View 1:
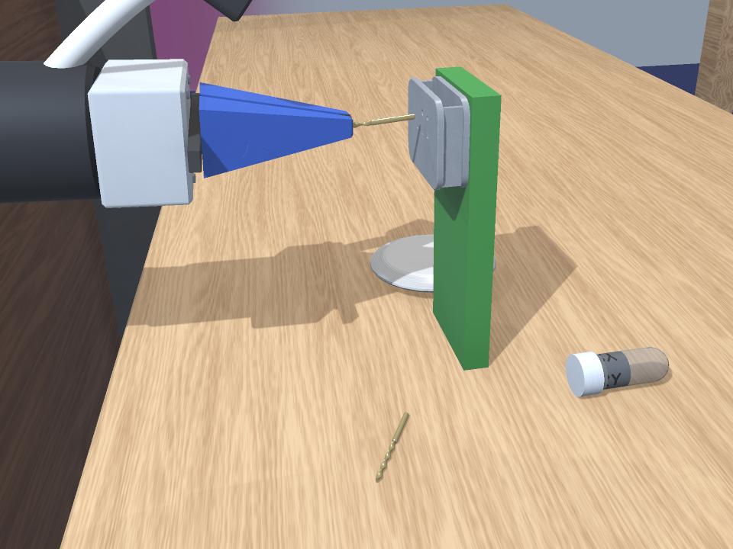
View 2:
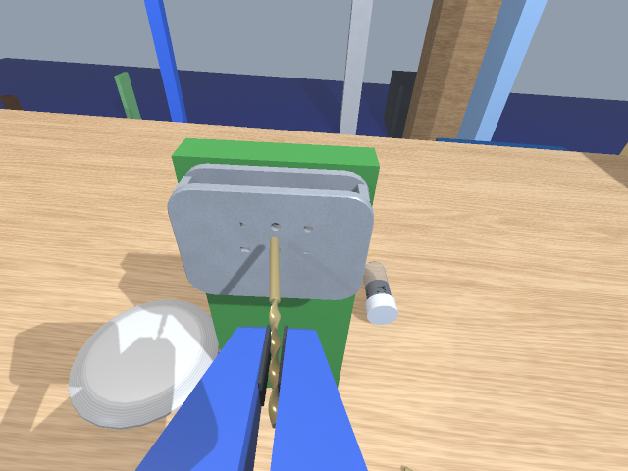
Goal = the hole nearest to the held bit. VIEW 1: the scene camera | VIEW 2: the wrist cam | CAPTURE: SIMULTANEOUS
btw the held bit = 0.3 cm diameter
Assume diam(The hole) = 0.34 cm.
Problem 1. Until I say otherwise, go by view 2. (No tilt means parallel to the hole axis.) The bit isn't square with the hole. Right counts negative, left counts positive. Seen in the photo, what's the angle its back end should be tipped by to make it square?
7°
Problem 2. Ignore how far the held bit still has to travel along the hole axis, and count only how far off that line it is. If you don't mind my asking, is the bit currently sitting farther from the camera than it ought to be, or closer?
farther
